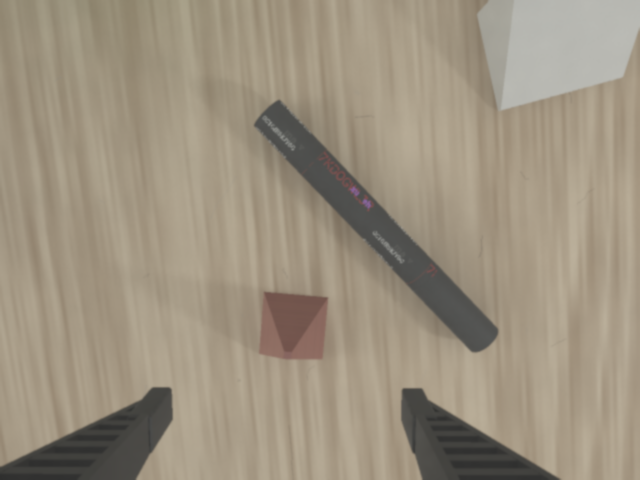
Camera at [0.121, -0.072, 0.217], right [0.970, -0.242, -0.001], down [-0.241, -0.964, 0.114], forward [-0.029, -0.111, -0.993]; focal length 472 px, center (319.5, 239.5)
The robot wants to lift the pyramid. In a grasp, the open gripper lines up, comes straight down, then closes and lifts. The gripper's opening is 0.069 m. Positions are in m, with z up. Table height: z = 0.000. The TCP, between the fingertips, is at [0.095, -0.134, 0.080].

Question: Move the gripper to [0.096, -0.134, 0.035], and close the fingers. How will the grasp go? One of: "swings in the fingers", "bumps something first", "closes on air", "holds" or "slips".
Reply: holds

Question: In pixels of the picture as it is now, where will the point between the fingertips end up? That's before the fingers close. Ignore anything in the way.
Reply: [295, 351]

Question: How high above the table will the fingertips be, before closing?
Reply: 0.035 m

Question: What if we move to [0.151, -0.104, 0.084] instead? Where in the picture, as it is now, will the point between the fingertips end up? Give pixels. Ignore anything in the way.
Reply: [449, 268]

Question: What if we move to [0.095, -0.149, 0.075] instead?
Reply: [300, 441]

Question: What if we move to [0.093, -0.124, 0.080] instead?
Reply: [271, 377]

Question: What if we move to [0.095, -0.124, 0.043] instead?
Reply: [287, 334]
